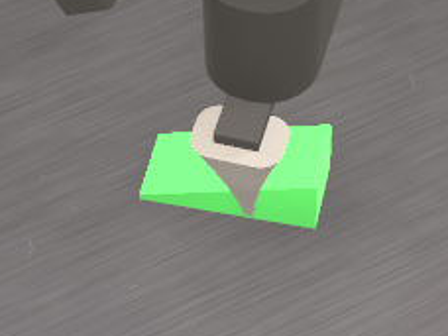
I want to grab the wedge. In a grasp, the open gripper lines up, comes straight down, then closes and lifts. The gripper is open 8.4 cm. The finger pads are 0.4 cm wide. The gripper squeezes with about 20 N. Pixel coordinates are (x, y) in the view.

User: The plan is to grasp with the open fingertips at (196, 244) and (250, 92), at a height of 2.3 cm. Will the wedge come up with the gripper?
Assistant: No.
